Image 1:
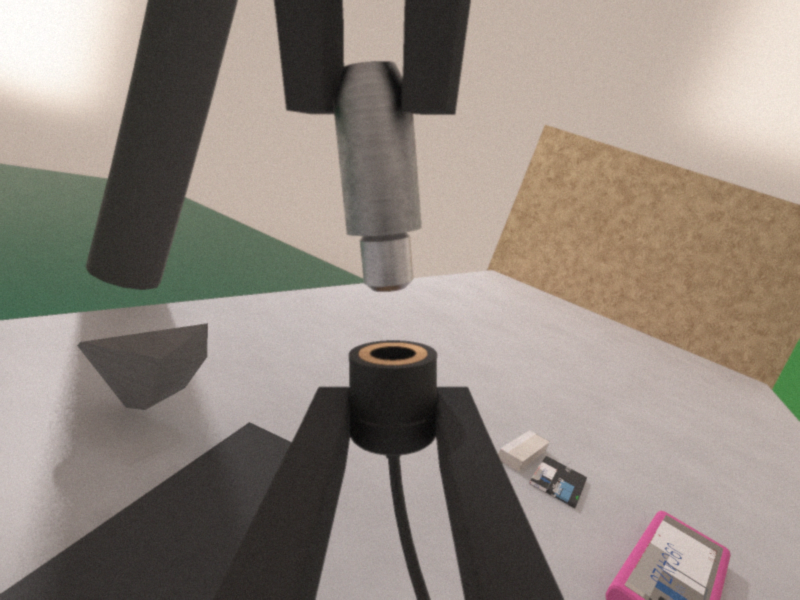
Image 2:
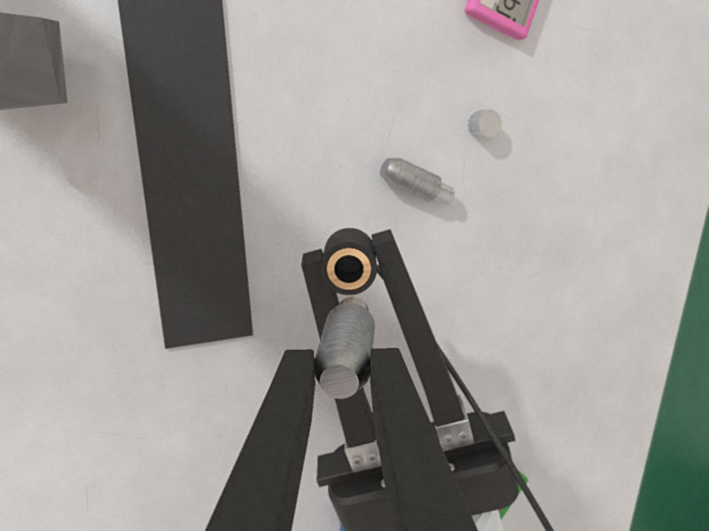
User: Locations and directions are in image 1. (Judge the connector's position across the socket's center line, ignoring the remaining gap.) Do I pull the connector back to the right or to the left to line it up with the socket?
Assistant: right

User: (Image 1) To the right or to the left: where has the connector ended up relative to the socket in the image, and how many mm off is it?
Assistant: To the left, 0.9 mm

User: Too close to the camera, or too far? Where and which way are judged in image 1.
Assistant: Too close.

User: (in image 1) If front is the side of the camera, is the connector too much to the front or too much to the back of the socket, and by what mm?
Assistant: Too much to the front, 9.6 mm.

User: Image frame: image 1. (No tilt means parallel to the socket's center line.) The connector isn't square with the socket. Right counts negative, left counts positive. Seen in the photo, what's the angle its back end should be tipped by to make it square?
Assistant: -5°

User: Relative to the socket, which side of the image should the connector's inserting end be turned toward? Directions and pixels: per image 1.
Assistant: Left

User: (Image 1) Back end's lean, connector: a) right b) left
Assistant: b
